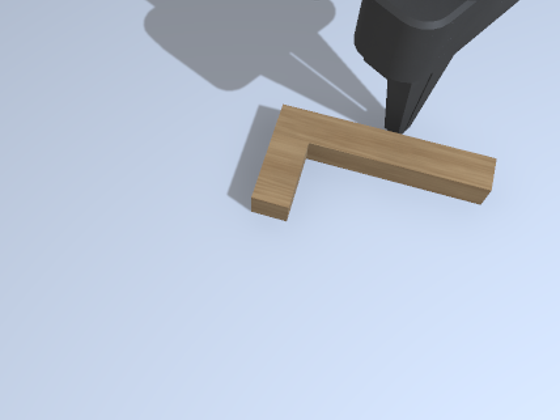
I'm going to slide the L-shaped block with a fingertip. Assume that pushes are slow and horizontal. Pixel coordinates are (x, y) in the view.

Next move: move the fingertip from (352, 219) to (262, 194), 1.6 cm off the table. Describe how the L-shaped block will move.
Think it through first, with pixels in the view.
In the view, it goes mostly left.
The center of mass is at (355, 159).
The push's line passes below the center of mass.
Pushing left, below the center of mass, turns it clockwise.
Answer: It slides, and turns clockwise by about 15° (seen from above).
